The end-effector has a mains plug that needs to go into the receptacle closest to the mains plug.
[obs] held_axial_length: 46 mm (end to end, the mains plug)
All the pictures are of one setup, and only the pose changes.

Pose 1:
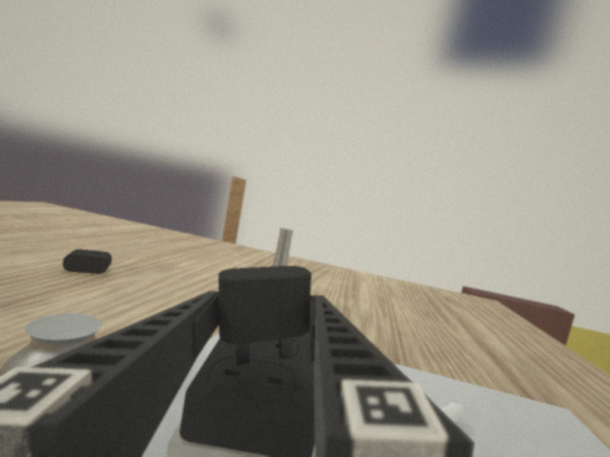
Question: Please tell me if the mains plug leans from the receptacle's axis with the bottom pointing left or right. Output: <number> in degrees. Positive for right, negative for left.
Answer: +9

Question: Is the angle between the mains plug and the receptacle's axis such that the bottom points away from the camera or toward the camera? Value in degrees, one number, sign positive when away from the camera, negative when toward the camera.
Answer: +2

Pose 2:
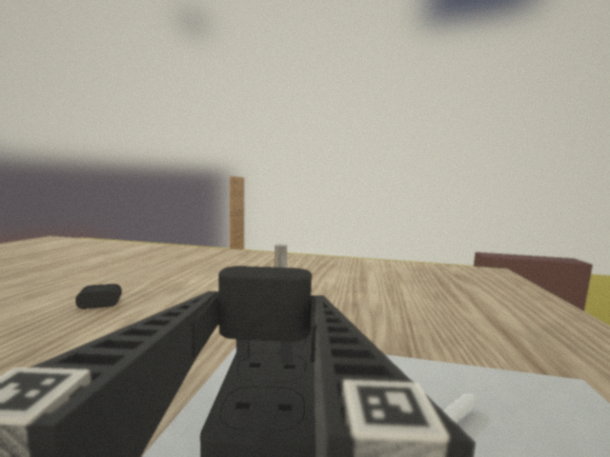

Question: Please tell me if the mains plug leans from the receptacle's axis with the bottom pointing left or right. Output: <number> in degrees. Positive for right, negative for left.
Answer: 0

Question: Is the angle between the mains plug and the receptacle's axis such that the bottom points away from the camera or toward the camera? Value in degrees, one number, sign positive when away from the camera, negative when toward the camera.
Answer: 0

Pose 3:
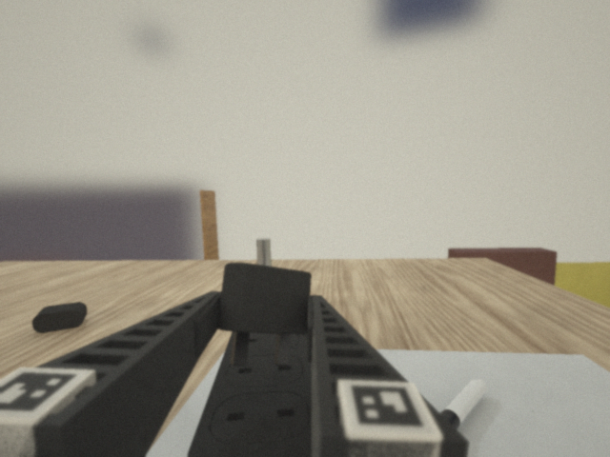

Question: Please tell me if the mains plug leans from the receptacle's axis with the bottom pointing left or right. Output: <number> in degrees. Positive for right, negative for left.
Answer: -8

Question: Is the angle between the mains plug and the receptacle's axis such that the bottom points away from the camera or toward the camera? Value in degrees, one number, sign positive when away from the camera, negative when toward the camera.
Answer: -19
